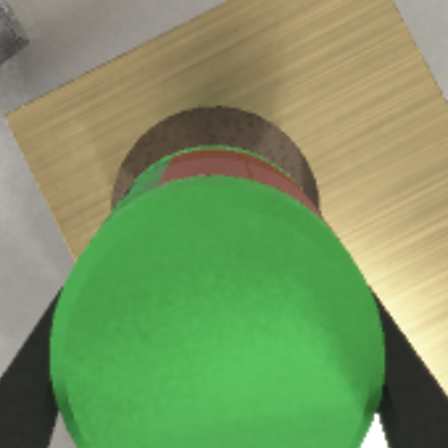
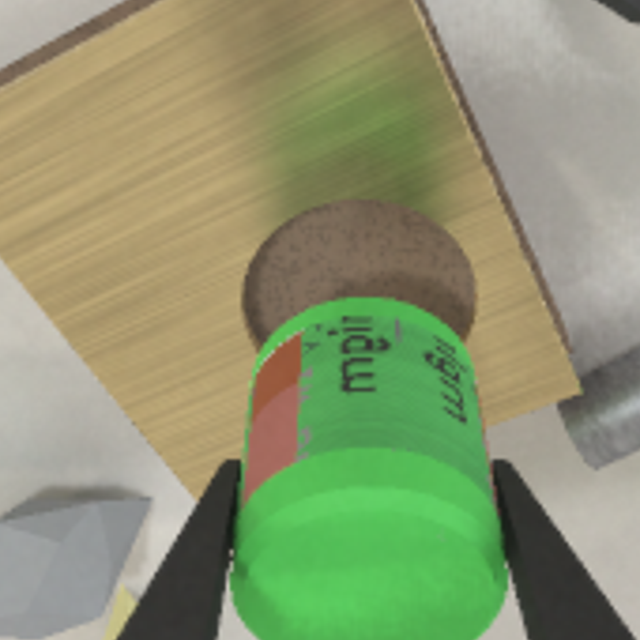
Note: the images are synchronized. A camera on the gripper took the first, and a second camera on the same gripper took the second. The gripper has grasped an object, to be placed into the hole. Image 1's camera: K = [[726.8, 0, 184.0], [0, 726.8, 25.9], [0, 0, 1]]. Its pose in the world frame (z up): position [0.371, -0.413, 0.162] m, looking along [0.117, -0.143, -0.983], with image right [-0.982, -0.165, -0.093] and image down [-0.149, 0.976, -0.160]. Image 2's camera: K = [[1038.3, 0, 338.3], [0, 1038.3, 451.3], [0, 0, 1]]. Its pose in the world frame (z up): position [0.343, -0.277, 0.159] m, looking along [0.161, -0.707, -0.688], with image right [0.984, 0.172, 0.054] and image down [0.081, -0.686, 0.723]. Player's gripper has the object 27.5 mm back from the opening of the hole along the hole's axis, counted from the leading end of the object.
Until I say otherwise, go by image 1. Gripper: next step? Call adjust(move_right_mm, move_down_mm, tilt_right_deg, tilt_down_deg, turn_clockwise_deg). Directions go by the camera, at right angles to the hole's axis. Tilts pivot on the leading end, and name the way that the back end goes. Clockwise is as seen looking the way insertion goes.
adjust(0.1, -1.9, 0, 0, 0)
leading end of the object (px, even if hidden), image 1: (214, 252)
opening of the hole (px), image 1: (215, 211)
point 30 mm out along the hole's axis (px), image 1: (215, 245)
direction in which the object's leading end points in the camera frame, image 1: [0.04, 0.06, 1.00]
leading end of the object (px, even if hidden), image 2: (362, 386)
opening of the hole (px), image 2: (359, 307)
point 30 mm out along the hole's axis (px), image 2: (362, 403)
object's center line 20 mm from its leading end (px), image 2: (365, 464)
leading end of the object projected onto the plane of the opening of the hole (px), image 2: (359, 298)
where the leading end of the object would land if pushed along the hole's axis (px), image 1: (214, 220)
